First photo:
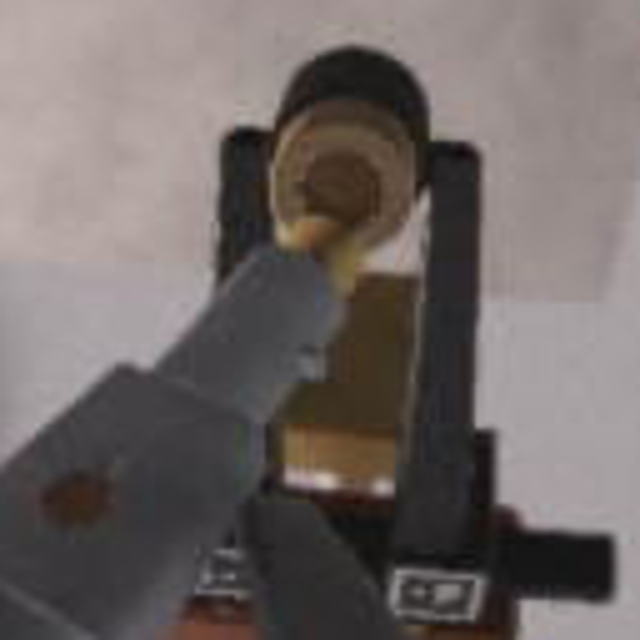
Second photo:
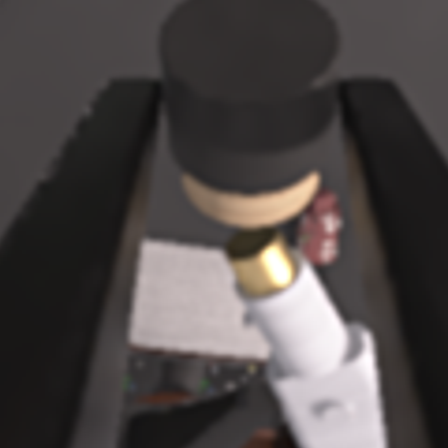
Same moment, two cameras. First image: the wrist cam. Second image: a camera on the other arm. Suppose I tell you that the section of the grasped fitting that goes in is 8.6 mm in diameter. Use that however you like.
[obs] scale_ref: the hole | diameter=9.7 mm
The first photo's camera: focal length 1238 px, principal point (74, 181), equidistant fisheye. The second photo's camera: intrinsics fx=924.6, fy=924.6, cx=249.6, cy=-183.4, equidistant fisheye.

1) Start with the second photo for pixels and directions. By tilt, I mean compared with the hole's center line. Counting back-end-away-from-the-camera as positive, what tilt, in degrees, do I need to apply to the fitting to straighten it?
17 degrees
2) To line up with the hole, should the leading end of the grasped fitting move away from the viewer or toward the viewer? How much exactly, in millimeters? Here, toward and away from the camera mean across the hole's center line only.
Toward, 1.7 mm
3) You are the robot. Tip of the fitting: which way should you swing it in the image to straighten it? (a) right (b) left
a
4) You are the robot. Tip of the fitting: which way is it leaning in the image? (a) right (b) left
b
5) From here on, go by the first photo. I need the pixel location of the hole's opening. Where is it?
(341, 191)
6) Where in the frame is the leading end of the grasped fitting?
(328, 248)
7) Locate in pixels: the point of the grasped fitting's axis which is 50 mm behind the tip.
(13, 623)
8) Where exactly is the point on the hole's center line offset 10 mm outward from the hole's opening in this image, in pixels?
(334, 229)
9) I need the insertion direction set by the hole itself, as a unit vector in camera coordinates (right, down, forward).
[0.27, -0.39, 0.88]
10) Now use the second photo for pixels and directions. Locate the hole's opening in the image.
(250, 173)
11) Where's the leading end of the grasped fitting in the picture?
(250, 241)
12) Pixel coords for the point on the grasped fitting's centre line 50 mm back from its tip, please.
(368, 438)
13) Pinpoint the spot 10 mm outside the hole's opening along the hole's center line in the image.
(250, 218)
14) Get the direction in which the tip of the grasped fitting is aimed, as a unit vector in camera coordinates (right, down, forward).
[-0.40, -0.90, -0.19]
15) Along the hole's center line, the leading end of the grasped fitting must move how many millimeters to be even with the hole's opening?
18.2 mm
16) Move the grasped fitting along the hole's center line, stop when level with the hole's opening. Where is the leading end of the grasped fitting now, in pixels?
(250, 162)
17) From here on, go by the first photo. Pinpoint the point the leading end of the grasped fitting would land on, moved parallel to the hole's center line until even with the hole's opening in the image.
(342, 177)
